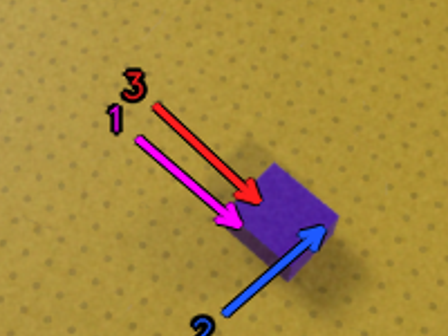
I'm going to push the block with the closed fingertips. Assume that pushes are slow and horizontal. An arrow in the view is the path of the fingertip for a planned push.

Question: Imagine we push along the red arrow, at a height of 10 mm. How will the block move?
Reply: It slides along with almost no turn.
